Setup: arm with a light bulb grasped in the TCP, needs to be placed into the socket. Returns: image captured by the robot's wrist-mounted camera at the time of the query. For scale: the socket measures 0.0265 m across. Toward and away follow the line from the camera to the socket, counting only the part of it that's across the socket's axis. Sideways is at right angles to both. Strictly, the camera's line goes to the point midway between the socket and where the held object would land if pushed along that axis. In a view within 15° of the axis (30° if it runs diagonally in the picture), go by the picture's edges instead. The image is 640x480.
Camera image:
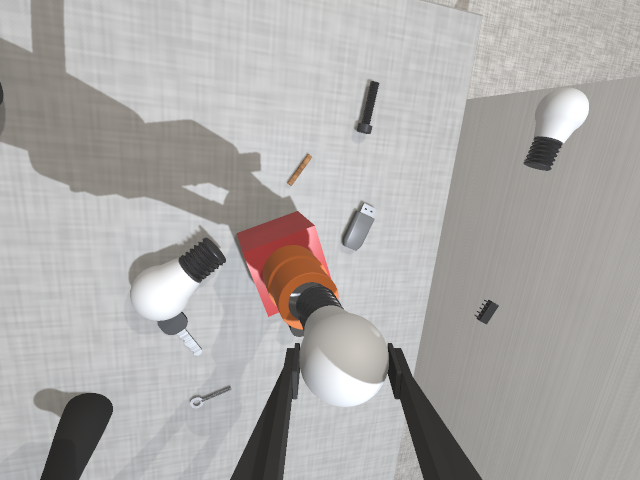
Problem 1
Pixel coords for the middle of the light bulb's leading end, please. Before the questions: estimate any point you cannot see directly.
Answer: (315, 303)

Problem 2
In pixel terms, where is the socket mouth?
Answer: (309, 302)

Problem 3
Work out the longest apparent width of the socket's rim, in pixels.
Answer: 43 px

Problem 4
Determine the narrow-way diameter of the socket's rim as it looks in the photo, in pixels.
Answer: 37 px

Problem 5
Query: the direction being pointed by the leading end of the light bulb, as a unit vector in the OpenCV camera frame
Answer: [-0.27, -0.34, 0.90]

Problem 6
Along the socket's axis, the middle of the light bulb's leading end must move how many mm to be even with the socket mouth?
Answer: 2.0 mm

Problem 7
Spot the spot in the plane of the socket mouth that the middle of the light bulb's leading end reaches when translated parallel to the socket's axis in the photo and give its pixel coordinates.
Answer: (314, 302)

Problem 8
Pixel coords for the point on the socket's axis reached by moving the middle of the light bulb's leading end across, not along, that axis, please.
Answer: (310, 303)

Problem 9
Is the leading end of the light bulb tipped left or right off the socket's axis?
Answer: Right

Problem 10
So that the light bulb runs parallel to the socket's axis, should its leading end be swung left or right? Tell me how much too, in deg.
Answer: Left, 2.8°

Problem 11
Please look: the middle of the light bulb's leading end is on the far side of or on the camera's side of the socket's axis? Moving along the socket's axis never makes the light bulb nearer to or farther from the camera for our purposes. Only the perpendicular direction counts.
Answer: Far side

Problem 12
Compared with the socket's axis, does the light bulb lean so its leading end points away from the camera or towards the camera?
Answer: Towards

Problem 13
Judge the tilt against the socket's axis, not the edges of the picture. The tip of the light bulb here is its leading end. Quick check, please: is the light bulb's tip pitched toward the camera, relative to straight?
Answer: Yes
